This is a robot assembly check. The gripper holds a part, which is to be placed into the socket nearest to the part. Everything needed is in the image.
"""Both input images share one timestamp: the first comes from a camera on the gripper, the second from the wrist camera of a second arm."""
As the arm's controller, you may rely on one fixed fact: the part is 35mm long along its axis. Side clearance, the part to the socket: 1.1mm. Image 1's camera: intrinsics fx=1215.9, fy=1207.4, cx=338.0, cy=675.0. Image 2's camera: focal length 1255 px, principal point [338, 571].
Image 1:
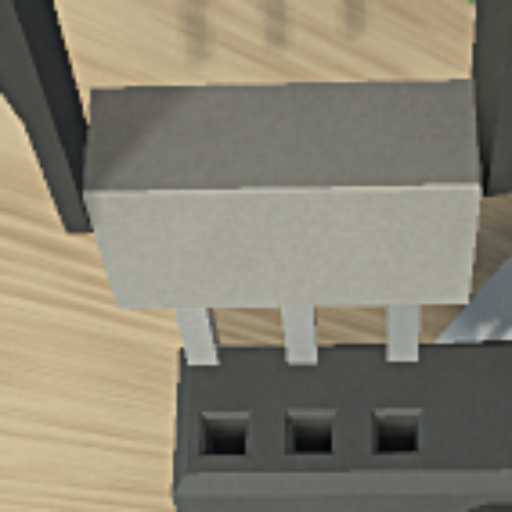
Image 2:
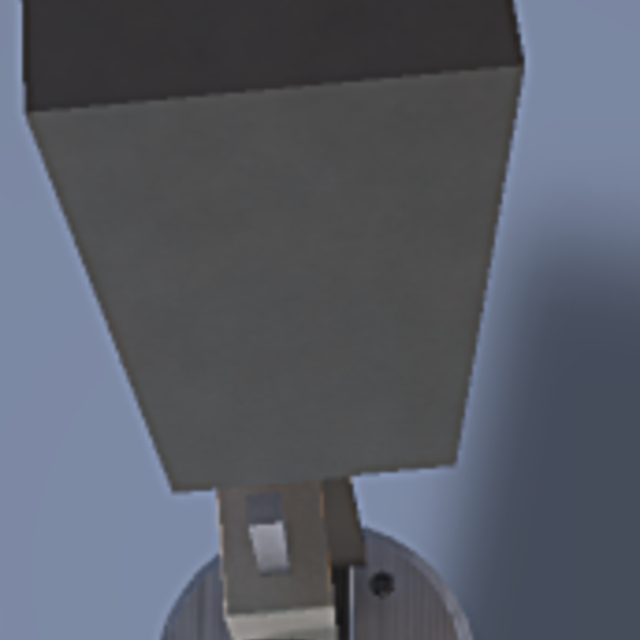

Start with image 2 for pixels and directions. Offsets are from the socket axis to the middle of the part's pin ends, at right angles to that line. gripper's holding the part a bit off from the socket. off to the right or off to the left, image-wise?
to the left
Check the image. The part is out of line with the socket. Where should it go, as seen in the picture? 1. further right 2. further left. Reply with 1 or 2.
1
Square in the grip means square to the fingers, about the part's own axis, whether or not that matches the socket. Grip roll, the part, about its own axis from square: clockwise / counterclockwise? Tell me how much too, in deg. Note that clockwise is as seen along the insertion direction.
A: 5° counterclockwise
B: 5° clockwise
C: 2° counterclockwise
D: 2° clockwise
B
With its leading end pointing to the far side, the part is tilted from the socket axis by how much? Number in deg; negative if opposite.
0
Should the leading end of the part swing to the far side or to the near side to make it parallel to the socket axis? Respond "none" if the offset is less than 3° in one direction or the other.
none
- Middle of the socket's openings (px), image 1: [311, 432]
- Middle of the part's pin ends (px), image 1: [302, 350]
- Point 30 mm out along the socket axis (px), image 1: [298, 298]
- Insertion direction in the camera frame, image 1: [0.03, 0.33, 0.94]
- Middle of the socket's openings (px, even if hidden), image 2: [256, 300]
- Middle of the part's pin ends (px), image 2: [255, 407]
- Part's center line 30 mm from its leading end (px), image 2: [274, 507]
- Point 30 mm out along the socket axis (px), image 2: [278, 435]
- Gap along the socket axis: 0.0225 m
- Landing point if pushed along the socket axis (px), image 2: [235, 301]
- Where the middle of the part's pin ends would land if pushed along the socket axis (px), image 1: [312, 444]
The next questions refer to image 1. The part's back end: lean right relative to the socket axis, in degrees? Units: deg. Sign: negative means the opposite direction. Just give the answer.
0
